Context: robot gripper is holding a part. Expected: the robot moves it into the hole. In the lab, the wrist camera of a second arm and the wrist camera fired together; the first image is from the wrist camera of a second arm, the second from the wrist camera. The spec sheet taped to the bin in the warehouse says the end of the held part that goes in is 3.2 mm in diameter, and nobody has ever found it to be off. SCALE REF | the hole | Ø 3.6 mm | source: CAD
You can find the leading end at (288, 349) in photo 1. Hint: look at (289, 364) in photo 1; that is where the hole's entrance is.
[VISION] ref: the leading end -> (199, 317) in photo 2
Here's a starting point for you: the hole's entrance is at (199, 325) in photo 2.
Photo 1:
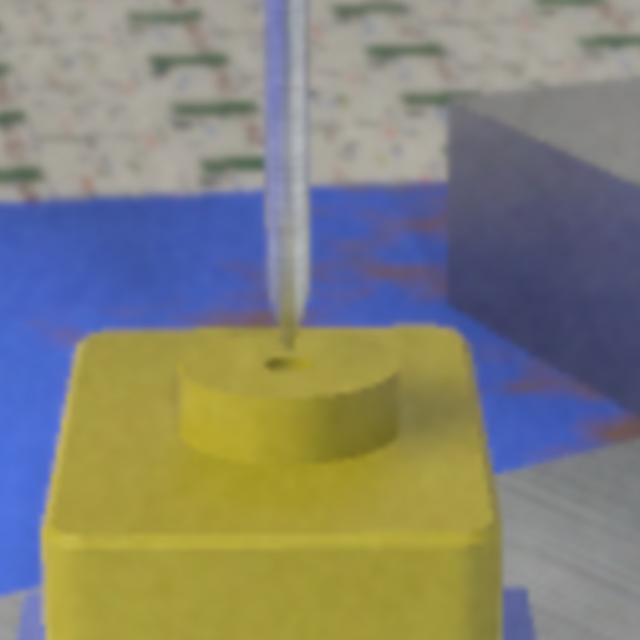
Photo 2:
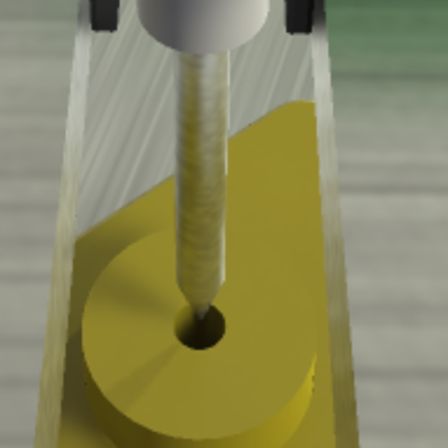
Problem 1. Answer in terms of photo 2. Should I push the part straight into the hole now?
Yes. It's lined up and straight, so slide it straight in.
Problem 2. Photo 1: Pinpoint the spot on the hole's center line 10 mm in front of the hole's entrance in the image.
(287, 229)
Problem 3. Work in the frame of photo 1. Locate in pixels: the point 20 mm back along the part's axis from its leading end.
(286, 75)
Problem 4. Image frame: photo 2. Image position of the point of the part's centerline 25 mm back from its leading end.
(201, 70)
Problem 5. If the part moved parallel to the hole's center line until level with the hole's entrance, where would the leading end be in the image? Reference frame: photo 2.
(199, 325)
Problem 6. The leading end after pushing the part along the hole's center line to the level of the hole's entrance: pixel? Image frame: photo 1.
(289, 364)
